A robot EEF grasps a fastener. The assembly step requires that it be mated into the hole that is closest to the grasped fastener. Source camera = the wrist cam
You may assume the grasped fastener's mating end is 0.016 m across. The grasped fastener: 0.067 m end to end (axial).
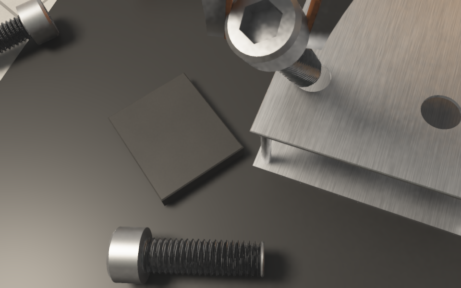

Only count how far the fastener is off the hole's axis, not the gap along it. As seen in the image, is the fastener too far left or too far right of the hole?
Too far left
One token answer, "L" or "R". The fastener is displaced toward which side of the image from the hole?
L
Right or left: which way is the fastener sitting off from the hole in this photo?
left
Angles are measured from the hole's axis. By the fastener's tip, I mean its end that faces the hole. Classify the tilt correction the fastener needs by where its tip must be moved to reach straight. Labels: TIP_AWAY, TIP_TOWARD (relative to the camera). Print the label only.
TIP_TOWARD
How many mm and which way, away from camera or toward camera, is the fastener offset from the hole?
1.9 mm toward the camera.
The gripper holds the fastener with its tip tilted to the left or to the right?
The tip is tilted to the right.
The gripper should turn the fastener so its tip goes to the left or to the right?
So the tip goes to the left.
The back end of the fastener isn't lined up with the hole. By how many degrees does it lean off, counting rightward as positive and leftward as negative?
-12°
